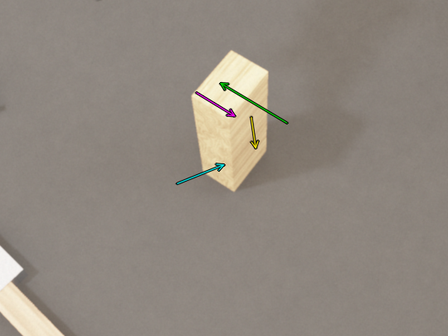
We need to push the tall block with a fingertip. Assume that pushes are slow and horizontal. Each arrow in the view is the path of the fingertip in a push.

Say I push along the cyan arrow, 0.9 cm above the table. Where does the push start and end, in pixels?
From (177, 183) to (223, 164)

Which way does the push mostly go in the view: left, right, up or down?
right

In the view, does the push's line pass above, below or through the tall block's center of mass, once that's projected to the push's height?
Through it

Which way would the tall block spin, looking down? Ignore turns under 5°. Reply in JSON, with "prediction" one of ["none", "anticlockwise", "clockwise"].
{"prediction": "none"}
